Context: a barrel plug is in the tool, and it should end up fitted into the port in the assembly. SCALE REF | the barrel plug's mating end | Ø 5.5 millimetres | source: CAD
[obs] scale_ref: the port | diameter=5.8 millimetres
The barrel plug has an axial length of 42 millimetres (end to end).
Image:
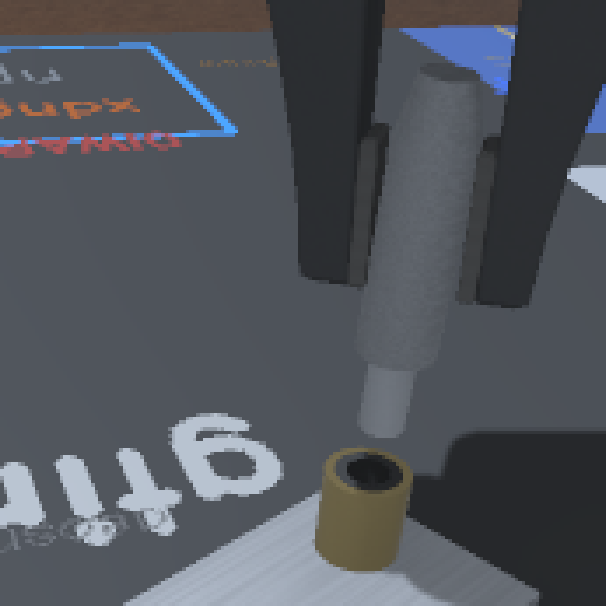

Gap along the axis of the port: 9.0 mm
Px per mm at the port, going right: 7.9

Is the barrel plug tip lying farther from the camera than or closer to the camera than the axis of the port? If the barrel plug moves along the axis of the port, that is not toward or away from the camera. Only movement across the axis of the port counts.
Closer

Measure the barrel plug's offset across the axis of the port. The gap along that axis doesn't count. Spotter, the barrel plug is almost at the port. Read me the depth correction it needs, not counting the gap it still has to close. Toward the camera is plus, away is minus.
-4.5 mm
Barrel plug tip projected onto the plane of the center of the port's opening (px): [369, 492]
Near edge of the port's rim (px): [366, 484]
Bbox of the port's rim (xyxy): [345, 459, 391, 485]
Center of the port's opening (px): [368, 471]
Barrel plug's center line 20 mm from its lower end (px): [409, 278]
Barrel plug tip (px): [379, 431]
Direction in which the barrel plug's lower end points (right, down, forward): [-0.08, 0.79, 0.61]

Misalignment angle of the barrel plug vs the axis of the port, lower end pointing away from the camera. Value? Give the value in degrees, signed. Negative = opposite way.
+1
